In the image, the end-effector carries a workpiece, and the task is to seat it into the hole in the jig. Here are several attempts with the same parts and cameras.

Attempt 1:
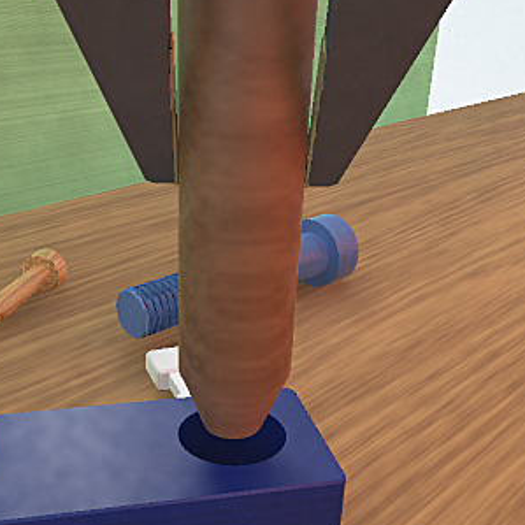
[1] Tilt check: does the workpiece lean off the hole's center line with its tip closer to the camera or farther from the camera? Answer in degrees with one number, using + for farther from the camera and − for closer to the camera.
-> 0
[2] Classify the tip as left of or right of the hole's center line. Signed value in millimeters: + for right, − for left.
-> 0
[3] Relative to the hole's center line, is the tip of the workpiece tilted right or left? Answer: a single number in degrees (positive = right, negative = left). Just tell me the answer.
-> 0
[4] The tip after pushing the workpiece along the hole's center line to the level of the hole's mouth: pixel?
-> x=232, y=433
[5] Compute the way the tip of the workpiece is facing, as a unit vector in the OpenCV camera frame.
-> [-0.02, 0.89, 0.45]

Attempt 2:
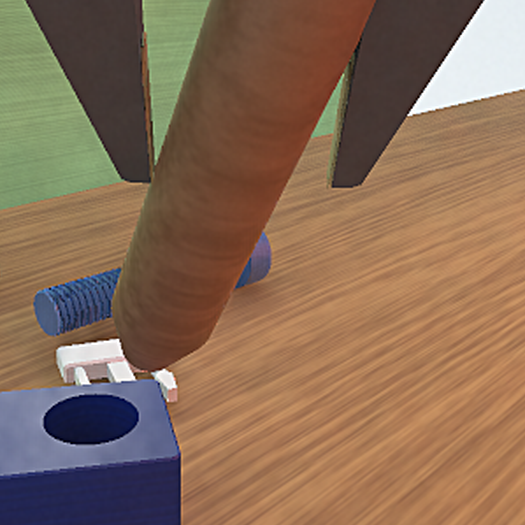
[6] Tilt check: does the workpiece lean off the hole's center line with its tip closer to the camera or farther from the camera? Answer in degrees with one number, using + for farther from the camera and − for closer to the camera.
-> 26
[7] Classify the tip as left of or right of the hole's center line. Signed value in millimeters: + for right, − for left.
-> 15
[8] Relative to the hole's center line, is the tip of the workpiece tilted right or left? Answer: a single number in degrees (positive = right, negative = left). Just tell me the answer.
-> -14
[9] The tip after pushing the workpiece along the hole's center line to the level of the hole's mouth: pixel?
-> x=148, y=419
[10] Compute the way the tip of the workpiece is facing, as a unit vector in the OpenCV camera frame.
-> [-0.31, 0.60, 0.74]
